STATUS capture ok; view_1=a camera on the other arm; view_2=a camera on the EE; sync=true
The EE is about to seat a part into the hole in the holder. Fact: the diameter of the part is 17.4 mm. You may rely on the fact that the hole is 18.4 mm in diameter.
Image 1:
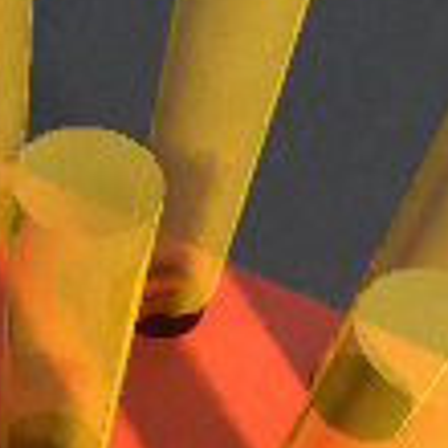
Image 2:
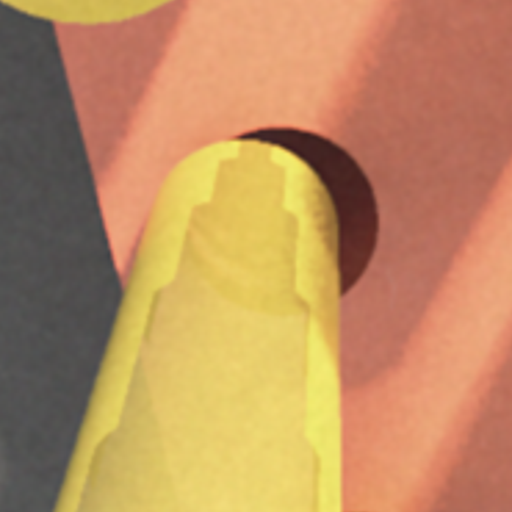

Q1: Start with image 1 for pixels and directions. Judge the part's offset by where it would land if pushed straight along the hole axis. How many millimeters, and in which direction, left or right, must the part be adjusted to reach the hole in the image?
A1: 1 mm, left
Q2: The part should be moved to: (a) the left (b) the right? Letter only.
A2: a
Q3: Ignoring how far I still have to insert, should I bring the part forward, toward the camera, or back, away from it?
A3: I should bring it forward.
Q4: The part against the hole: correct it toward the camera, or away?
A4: toward the camera
